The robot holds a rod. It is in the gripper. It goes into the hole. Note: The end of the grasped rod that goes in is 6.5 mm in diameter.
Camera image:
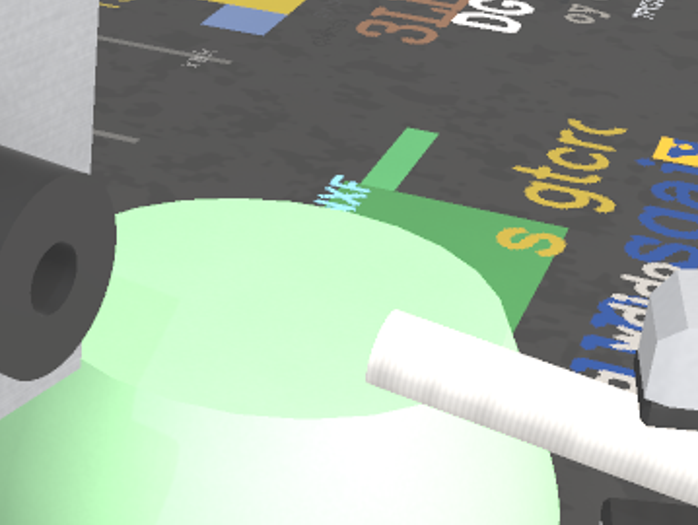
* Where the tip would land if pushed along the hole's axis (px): [74, 237]

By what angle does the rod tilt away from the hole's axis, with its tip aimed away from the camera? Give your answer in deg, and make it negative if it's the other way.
-9

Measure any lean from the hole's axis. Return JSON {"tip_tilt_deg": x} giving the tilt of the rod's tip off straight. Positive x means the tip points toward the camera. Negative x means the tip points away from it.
{"tip_tilt_deg": 9}
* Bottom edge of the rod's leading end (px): [367, 383]
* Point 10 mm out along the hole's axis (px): [143, 312]

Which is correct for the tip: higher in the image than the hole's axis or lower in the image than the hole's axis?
Higher

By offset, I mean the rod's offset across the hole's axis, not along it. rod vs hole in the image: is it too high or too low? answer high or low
high
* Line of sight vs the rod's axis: 79°
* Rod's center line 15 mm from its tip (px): [556, 410]
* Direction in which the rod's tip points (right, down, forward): [-0.86, -0.38, 0.33]
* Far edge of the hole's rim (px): [73, 285]
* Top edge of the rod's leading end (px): [396, 309]
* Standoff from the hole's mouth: 31.9 mm
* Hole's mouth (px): [54, 279]
